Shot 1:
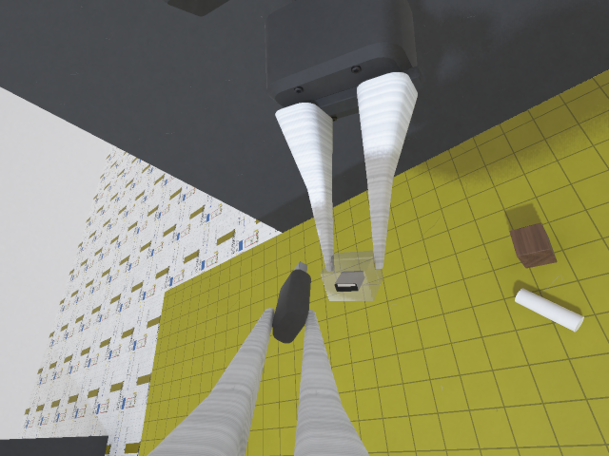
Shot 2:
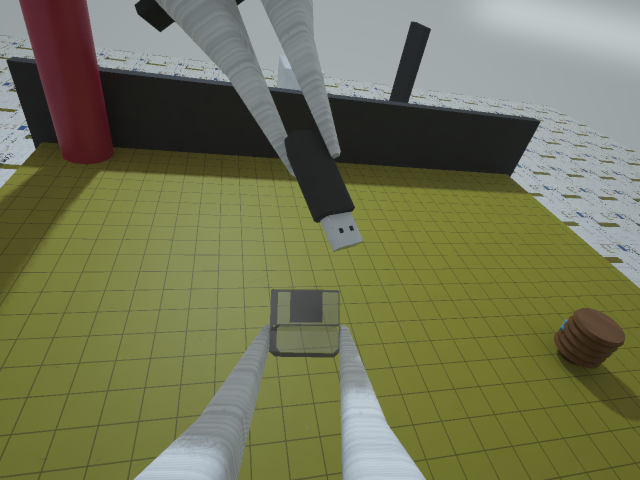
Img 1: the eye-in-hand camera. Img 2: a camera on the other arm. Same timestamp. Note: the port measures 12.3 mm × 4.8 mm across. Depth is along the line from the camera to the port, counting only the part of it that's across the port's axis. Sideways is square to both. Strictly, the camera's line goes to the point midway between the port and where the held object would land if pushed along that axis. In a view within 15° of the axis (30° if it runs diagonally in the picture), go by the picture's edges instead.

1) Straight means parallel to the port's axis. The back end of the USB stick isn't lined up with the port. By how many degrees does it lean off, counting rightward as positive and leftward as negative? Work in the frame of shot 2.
-23°

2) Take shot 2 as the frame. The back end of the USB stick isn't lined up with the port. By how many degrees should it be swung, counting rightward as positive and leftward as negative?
+23°

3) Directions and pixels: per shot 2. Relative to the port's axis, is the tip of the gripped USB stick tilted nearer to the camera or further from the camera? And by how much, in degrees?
1° further

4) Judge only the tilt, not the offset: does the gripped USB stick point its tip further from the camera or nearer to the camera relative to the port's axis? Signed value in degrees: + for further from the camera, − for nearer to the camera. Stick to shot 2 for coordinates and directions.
1

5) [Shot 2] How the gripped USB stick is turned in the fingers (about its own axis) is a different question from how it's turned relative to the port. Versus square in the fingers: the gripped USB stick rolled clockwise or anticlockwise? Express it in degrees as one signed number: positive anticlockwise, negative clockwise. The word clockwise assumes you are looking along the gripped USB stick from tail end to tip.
-30

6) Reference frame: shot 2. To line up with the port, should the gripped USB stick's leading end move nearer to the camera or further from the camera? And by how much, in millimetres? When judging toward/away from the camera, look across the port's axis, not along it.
18.9 mm further

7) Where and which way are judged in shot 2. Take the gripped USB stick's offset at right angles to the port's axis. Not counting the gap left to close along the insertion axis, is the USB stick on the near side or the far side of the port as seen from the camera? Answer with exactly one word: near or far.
near

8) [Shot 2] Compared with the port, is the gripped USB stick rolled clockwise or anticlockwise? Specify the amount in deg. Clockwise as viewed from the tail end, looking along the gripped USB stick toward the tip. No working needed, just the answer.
41° anticlockwise

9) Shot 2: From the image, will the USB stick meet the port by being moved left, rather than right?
Yes

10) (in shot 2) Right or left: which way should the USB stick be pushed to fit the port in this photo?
It should be pushed to the left.
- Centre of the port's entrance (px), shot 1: [346, 287]
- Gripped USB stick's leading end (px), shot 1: [297, 272]
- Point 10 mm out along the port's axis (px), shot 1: [339, 299]
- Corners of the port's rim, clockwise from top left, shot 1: [334, 283], [356, 283], [358, 291], [336, 291]
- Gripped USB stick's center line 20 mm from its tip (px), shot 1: [294, 293]
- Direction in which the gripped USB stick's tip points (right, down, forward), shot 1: [0.05, -0.34, 0.94]
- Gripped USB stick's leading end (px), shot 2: [348, 246]
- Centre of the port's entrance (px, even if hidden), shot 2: [306, 290]
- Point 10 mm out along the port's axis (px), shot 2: [307, 265]
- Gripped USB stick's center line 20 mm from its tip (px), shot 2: [326, 195]
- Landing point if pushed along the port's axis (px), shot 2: [348, 288]
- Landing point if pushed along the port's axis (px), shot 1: [309, 257]

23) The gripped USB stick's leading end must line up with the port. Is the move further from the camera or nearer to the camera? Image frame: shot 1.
Further

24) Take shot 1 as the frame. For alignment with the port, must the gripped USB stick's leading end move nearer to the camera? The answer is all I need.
No

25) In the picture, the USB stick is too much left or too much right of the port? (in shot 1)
Too much left

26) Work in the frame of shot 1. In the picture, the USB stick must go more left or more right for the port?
More right
